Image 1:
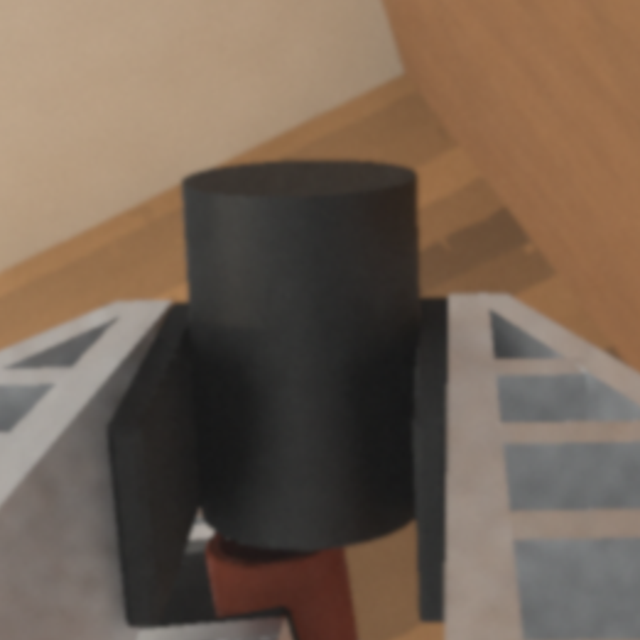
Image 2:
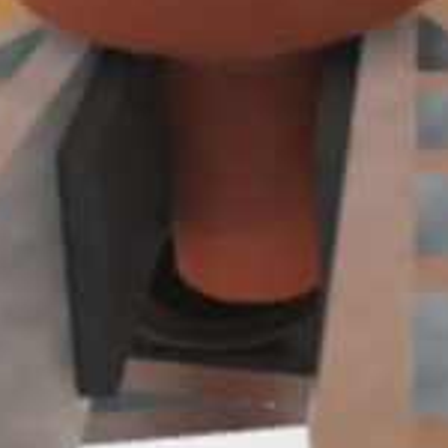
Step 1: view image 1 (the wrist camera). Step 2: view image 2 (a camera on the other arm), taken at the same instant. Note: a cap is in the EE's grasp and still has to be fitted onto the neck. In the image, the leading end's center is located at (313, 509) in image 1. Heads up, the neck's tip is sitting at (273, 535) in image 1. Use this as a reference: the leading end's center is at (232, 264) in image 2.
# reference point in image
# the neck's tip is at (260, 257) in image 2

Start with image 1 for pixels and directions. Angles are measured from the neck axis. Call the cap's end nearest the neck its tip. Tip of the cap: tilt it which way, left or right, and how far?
6.0° to the right
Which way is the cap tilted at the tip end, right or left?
Left
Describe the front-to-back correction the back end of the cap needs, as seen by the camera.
Leaning toward the camera
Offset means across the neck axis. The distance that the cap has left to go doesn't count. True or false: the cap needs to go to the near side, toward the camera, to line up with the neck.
False
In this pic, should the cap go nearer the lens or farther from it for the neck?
Farther
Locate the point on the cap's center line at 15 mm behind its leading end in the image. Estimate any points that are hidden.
(305, 308)
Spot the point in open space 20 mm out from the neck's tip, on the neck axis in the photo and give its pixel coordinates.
(231, 279)
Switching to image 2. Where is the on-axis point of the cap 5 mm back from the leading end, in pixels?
(242, 324)
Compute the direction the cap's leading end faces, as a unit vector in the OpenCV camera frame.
[-0.08, -0.85, -0.53]
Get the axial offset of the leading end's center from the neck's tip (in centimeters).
0.3
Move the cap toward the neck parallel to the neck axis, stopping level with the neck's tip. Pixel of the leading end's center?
(229, 227)
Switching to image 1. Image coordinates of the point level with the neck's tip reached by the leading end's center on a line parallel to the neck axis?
(318, 544)
